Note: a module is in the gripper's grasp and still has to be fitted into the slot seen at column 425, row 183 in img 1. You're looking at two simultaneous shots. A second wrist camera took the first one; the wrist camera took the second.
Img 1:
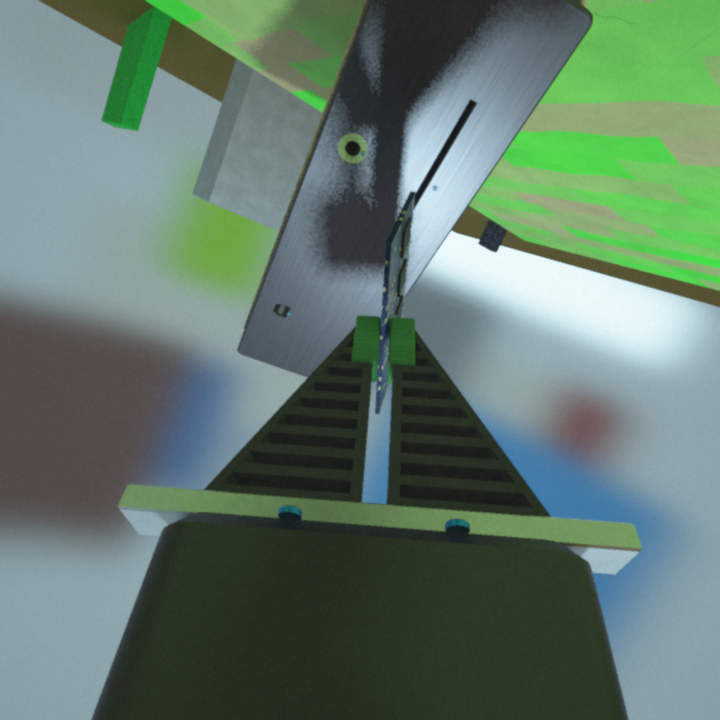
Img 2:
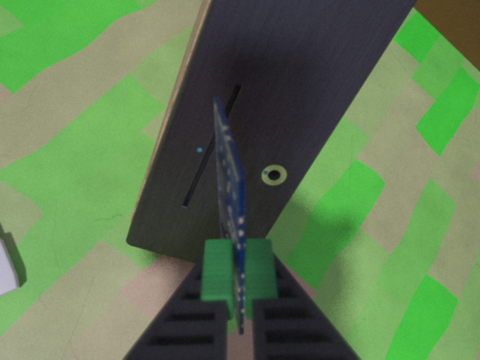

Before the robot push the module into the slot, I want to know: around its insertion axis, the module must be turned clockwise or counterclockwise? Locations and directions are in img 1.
Clockwise

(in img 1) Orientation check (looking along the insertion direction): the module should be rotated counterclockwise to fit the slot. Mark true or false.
False

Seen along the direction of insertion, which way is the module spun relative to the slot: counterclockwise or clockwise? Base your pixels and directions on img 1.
It's spun counterclockwise.

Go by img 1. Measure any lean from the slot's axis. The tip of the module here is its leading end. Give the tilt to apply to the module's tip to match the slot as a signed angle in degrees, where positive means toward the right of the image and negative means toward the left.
-10.1°

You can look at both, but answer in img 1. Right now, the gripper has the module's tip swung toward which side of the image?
Right

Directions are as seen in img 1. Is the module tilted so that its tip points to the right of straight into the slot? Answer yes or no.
yes

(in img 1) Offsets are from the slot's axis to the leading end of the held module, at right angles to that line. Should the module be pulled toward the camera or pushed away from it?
pulled

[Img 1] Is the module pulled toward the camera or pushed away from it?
pushed

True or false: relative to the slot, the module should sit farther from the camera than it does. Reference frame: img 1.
False

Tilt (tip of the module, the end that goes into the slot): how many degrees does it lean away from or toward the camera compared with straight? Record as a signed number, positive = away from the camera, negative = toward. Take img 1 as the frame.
5.9°

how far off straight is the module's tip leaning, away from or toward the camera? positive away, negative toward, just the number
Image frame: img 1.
+5.9°

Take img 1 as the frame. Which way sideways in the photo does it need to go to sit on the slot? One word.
right

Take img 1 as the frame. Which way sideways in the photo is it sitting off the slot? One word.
left

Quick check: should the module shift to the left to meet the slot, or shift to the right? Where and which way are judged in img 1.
It should shift to the right.
